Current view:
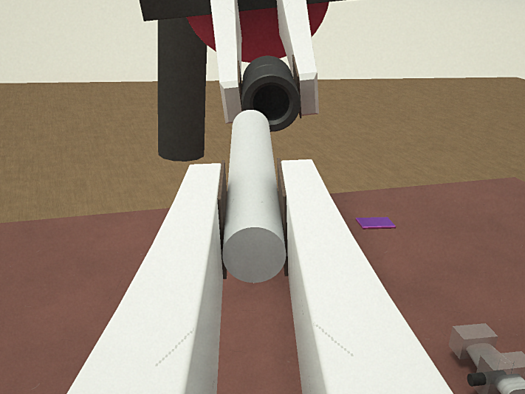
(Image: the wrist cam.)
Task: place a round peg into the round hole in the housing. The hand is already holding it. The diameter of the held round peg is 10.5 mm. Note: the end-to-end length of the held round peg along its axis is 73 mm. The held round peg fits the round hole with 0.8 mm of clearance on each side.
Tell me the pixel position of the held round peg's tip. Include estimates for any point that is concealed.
(250, 127)

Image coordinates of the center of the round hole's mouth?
(271, 103)

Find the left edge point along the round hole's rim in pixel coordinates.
(253, 104)

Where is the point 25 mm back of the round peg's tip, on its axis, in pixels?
(251, 157)

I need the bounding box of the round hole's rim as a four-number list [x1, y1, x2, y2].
[253, 85, 289, 121]

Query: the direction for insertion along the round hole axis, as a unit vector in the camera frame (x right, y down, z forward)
[-0.04, -0.39, 0.92]

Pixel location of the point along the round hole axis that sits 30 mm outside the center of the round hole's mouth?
(275, 130)

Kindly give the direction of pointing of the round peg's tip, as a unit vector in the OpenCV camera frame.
[-0.04, -0.39, 0.92]

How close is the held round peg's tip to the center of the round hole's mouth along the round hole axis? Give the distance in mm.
Unclear when looking along the axis: roughly 20 to 40 mm. A side view would settle it.

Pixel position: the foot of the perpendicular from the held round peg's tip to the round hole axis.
(275, 128)

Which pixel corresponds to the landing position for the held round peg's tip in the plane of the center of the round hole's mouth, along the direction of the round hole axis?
(250, 103)

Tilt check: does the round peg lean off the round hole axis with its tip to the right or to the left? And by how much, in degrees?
0 degrees

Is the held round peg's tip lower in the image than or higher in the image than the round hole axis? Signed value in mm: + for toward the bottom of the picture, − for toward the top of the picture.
-0.2

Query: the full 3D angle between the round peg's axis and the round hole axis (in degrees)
0
